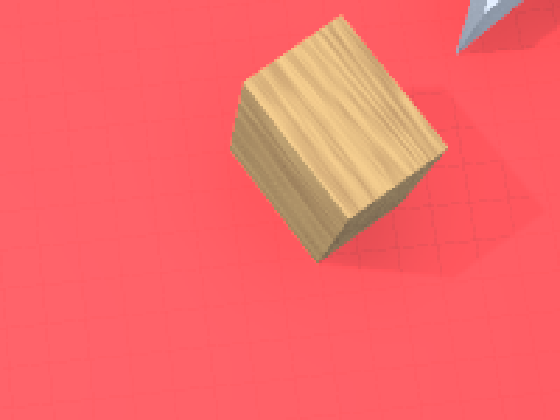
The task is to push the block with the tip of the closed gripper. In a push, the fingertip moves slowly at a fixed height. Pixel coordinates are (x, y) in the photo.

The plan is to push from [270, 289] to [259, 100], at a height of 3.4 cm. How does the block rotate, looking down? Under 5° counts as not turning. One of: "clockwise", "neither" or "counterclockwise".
clockwise
